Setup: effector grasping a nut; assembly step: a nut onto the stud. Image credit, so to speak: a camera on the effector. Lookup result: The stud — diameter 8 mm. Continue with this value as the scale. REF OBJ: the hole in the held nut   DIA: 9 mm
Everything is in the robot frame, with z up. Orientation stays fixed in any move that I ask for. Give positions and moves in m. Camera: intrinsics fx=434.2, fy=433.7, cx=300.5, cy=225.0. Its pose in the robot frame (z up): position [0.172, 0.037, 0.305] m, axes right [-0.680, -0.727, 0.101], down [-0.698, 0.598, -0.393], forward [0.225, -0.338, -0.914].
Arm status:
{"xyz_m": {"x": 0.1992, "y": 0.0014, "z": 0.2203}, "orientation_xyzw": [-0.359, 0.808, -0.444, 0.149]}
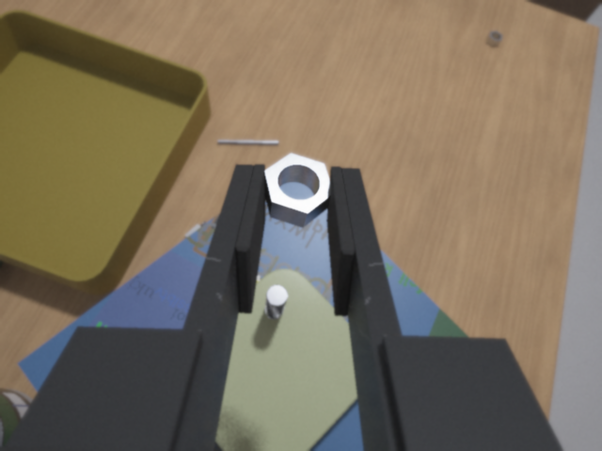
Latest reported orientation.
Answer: [-0.359, 0.808, -0.444, 0.149]
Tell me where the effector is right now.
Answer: {"x": 0.1992, "y": 0.0014, "z": 0.2203}
